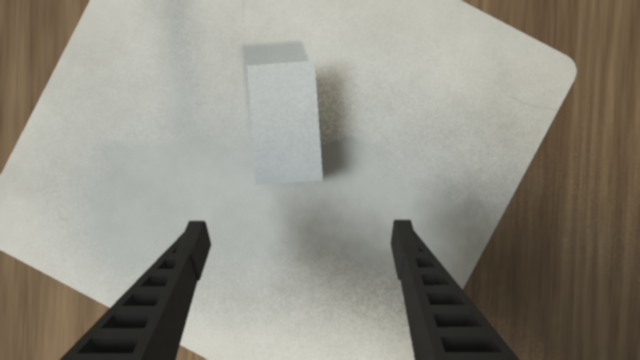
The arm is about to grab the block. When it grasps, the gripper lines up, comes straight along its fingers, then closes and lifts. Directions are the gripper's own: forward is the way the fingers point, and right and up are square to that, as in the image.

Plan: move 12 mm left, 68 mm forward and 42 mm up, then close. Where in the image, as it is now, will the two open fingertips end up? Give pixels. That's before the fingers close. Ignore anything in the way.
(202, 76) and (355, 74)

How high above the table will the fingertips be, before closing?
42 mm

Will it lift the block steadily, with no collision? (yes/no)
no
